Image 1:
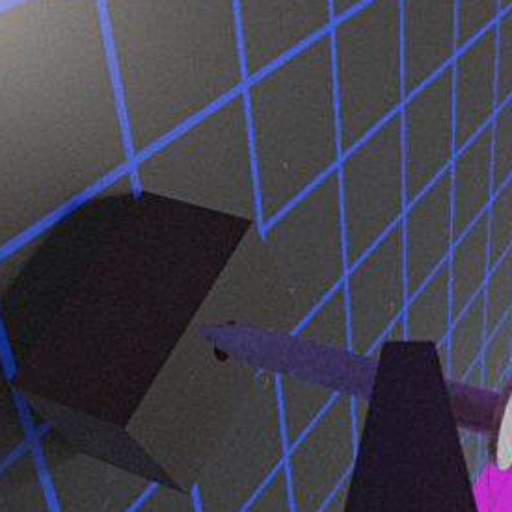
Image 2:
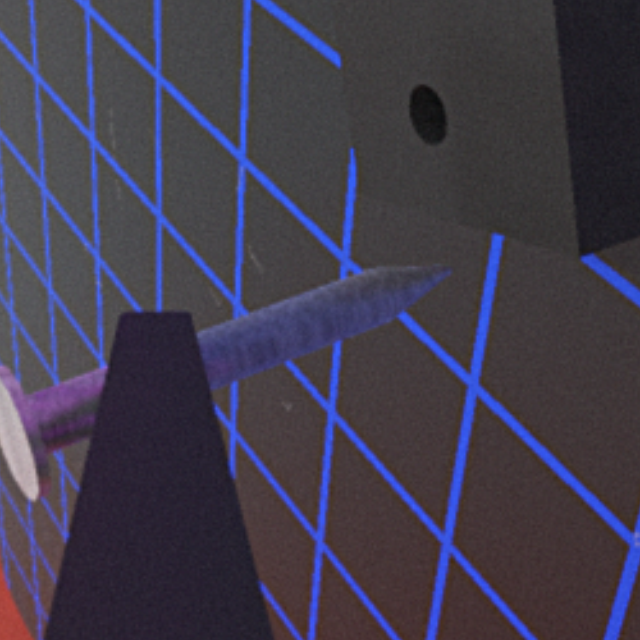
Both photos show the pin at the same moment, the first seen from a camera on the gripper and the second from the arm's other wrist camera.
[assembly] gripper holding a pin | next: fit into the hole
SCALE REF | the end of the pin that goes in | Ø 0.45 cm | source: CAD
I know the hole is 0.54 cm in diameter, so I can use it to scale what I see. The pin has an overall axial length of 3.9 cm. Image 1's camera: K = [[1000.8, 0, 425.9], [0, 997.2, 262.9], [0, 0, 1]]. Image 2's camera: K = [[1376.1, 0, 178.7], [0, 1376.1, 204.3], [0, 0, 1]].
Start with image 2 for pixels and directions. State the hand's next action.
Move the pin 12.7 mm up in the image. Then slide it straight in.
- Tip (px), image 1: (195, 328)
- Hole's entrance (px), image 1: (226, 341)
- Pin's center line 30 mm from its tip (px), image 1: (433, 397)
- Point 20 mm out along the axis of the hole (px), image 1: (366, 386)
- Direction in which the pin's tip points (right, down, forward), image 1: [-0.91, -0.22, 0.37]
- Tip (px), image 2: (449, 268)
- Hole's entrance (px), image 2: (427, 115)
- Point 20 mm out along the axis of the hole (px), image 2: (220, 176)
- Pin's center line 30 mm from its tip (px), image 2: (122, 392)
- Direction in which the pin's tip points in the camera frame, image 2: [0.89, -0.29, 0.36]
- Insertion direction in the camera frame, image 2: [0.89, -0.26, 0.38]
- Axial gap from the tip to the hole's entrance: 2.9 mm
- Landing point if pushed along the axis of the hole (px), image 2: (477, 259)
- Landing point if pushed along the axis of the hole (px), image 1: (174, 321)
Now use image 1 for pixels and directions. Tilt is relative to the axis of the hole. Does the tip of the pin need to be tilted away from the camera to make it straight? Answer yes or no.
no
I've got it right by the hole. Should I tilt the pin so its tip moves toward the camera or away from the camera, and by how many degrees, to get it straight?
Tip toward the camera, 2°
